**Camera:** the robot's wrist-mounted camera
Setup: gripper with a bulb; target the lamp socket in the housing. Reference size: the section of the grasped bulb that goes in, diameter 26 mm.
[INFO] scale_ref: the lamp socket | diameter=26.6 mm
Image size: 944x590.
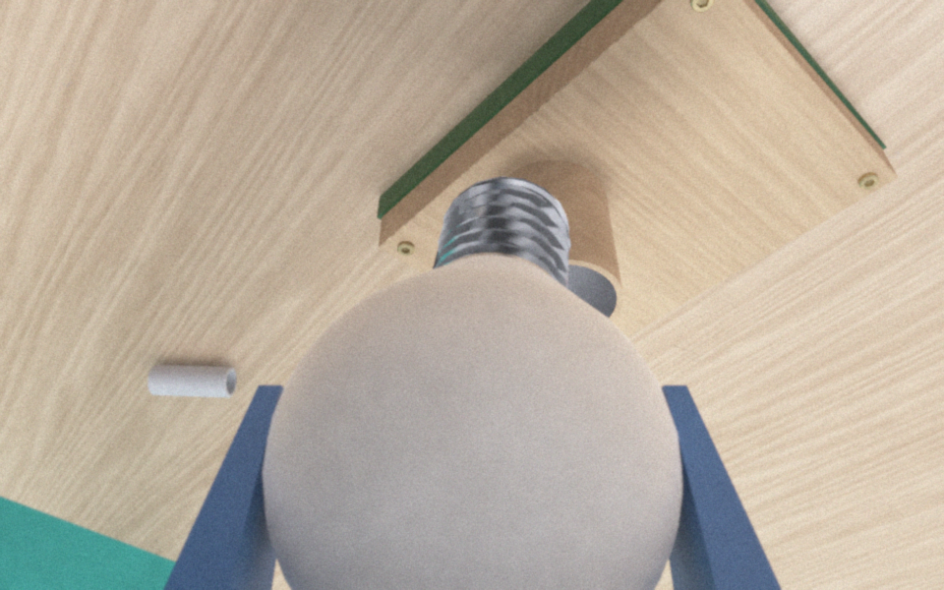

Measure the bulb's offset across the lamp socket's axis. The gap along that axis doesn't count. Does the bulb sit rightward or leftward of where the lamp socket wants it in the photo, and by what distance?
Leftward, 10.0 mm
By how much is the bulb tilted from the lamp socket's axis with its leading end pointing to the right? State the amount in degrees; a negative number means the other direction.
6
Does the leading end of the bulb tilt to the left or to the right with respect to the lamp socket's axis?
Right
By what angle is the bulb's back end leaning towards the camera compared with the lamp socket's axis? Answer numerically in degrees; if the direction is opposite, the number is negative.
9
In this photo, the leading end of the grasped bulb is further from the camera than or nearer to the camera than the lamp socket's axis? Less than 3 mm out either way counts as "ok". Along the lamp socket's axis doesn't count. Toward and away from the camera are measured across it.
Nearer
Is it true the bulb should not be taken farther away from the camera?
No
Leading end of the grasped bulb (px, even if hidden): [507, 227]
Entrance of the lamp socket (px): [559, 303]
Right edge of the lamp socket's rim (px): [616, 299]
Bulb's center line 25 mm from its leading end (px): [495, 309]
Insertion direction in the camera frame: [0.00, -0.75, 0.66]
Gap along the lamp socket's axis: 3.2 mm
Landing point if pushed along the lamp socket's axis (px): [506, 217]
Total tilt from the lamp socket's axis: 10 degrees
